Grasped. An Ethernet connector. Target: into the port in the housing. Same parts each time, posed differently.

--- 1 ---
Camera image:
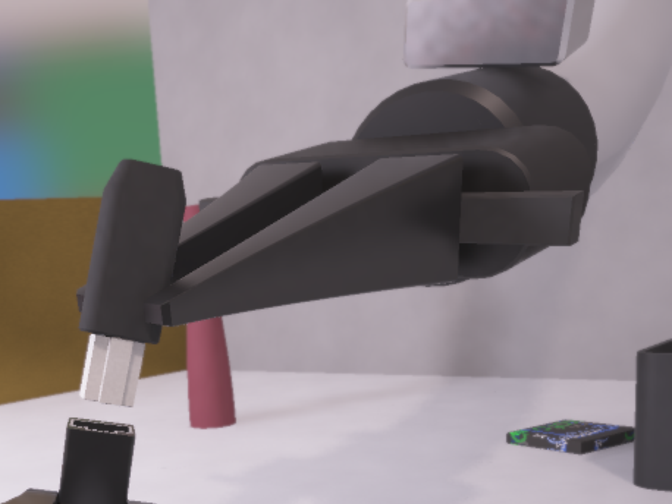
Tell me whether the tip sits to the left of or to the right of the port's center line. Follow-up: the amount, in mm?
0 mm
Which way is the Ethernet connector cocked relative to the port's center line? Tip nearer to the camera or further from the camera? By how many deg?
3.2° nearer
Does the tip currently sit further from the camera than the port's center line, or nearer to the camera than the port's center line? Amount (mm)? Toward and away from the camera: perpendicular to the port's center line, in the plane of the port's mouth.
14 mm further
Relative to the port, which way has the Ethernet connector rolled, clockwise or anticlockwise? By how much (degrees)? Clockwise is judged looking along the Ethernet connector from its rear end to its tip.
9.7° anticlockwise
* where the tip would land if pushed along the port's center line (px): (104, 416)
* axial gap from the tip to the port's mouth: 3 mm

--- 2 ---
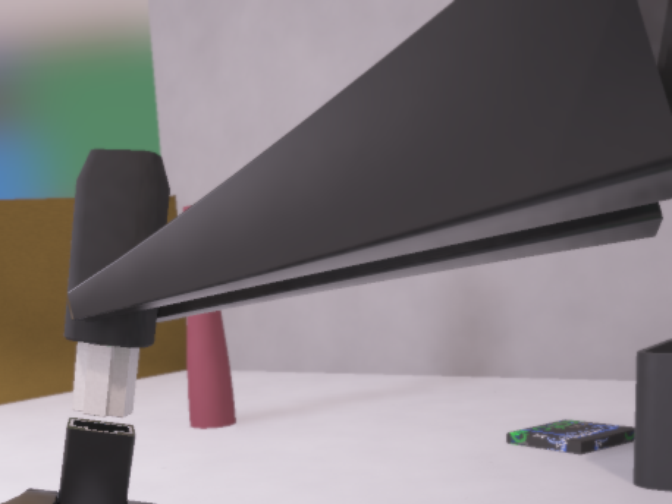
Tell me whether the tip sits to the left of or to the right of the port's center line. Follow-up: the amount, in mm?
0 mm
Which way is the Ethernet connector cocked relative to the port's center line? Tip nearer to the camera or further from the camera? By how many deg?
1.3° further
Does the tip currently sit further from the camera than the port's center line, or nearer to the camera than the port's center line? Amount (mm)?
2 mm further
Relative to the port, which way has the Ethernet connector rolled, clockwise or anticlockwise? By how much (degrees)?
19.5° clockwise
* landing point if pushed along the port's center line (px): (100, 424)
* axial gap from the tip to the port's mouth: 3 mm

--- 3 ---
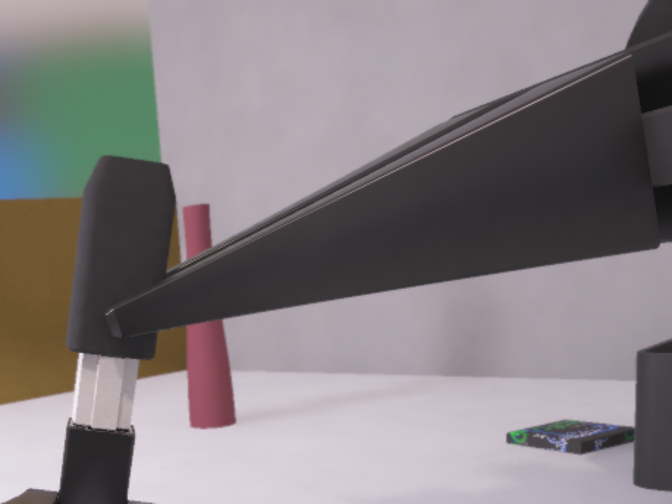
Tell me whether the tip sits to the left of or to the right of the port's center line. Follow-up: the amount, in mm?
0 mm
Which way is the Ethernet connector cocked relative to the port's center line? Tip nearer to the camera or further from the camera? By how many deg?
0.0°
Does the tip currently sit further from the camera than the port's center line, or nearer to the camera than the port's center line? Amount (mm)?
2 mm nearer
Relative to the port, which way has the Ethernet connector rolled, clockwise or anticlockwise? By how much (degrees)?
7.4° anticlockwise
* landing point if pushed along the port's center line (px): (99, 427)
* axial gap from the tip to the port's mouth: 1 mm

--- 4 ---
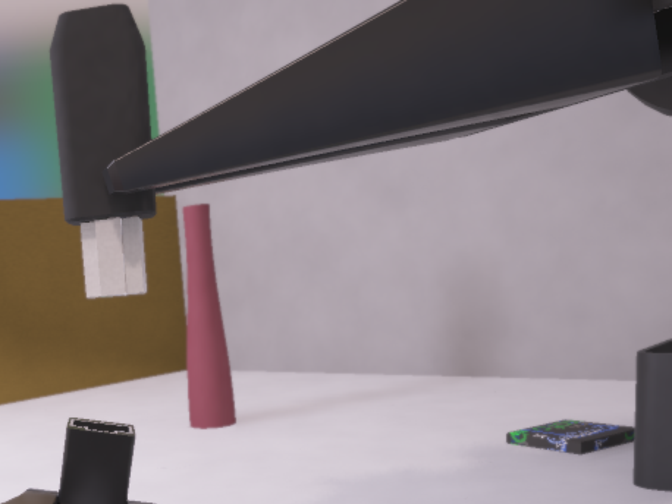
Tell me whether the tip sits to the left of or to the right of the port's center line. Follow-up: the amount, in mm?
0 mm
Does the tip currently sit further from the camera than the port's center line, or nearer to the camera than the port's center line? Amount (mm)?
2 mm nearer
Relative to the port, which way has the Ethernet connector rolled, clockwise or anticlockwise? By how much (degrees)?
8.8° clockwise
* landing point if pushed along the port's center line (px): (100, 427)
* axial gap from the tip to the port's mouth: 28 mm

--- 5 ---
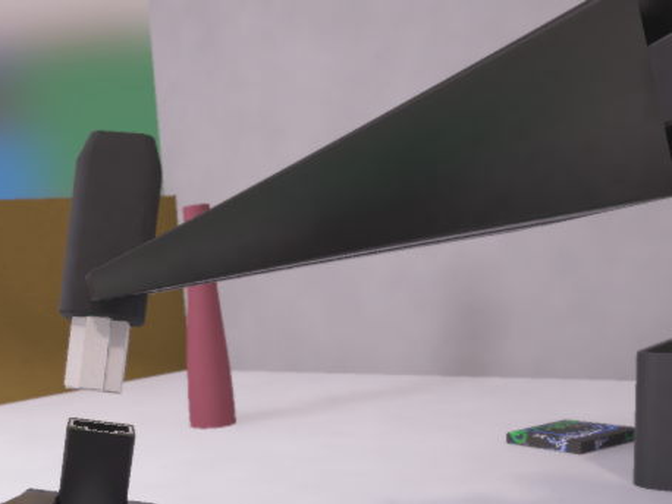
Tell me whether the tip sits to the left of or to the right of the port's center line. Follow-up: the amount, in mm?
3 mm left
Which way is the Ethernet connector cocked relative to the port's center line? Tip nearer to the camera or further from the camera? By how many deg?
9.6° nearer
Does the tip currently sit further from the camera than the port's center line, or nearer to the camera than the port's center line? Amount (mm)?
0 mm
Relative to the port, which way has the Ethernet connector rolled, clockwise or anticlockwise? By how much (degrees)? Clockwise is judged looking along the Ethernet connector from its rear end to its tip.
7.0° clockwise
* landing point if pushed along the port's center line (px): (89, 424)
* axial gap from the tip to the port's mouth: 7 mm

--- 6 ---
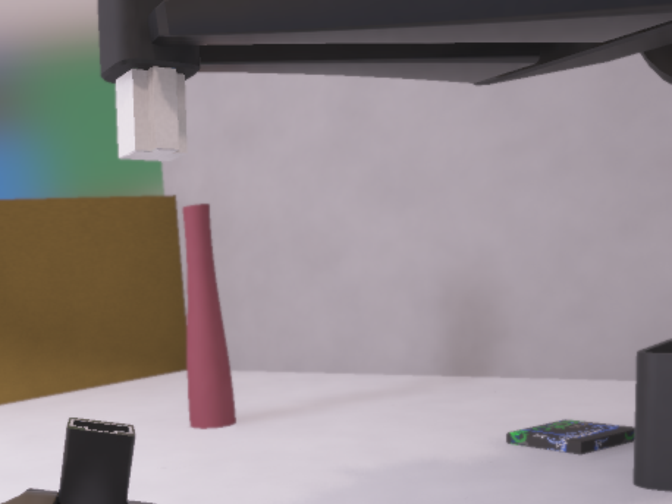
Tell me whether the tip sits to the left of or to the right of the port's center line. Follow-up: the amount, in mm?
3 mm right
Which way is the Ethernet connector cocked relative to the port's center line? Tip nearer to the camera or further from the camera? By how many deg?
2.4° nearer
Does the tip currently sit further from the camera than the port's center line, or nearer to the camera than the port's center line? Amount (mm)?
2 mm nearer
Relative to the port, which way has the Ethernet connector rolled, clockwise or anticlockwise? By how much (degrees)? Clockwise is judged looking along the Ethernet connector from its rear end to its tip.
26.2° anticlockwise
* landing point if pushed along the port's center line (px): (117, 430)
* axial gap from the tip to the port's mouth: 55 mm
